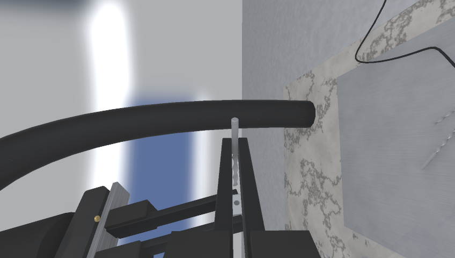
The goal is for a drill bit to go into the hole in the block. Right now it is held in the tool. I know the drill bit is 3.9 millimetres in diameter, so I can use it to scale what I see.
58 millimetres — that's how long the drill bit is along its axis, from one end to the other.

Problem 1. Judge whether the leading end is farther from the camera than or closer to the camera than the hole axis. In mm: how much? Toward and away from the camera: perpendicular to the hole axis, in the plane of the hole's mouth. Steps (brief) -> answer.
Leading end at (235, 184), hole at (236, 202)
Gap along the axis ≈ 17.6 mm
Pushed straight in, it lands at (235, 199)
Its miss has a component of 3.7 px farther from the camera
Scale that way ≈ 1.17 px/mm
Offset = 3.7 / 1.17 = 3.2 mm
=> Farther, 3.2 mm
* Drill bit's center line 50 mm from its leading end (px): (234, 130)
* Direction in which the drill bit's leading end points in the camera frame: [0.03, 0.78, 0.62]
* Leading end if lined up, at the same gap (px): (236, 188)
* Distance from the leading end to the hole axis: 3.3 mm
